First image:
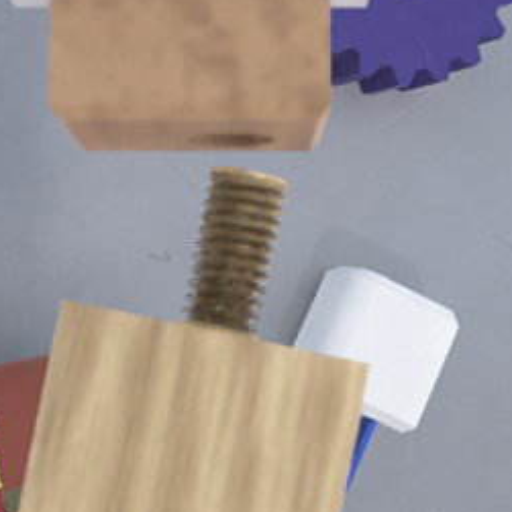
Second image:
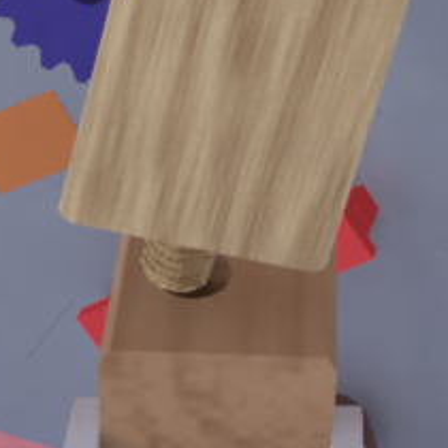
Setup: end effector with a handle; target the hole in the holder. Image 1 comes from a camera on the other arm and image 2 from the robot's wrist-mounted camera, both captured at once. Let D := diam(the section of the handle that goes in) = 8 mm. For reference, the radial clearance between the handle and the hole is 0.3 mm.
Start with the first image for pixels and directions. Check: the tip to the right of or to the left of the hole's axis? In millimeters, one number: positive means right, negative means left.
+1.8
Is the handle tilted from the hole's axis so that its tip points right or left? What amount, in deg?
right, 11.6°
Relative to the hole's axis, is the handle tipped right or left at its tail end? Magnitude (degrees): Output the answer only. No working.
left, 11.6°
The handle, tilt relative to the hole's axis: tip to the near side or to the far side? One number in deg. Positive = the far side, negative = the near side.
+0.1
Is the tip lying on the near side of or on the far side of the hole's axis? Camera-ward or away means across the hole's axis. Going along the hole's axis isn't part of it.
near side
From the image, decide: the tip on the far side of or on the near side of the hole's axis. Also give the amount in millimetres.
near side, 3.8 mm
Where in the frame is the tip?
(249, 175)
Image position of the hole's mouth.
(231, 140)
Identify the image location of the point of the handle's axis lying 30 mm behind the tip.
(183, 493)
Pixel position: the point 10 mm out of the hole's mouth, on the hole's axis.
(231, 241)
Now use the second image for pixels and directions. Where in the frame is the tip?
(175, 267)
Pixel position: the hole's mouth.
(194, 272)
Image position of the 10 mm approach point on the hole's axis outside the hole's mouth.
(195, 204)
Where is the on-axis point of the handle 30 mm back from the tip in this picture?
(236, 51)
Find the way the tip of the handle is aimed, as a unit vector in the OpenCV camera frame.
[-0.27, 0.83, 0.49]
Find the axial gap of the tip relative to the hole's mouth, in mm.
4.0 mm
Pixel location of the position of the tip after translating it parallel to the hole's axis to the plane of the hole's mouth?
(175, 294)
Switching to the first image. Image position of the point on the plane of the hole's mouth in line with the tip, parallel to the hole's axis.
(249, 134)
